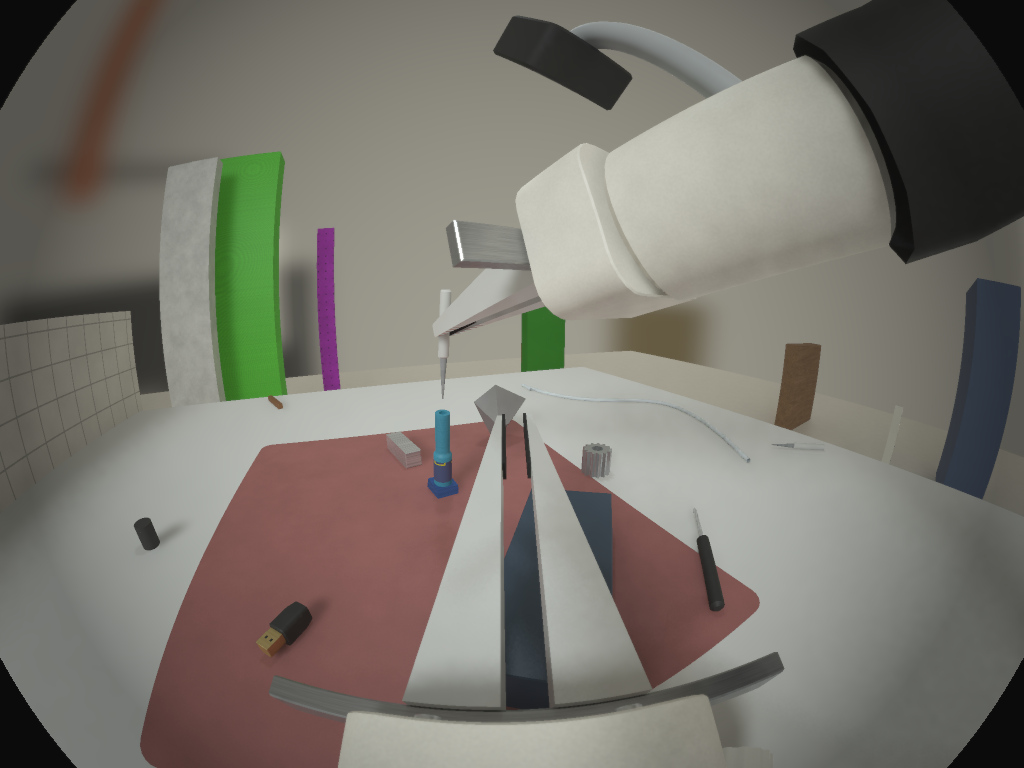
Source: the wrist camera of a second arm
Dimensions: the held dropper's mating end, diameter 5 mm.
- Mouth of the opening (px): (442, 412)
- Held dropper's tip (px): (442, 398)
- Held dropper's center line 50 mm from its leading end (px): (444, 327)
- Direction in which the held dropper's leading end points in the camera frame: [-0.08, 0.94, 0.34]
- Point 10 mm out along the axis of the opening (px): (442, 399)
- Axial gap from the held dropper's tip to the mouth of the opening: 10.7 mm
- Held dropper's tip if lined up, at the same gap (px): (442, 398)
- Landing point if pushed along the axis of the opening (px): (442, 412)
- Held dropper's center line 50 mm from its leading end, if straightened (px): (444, 327)
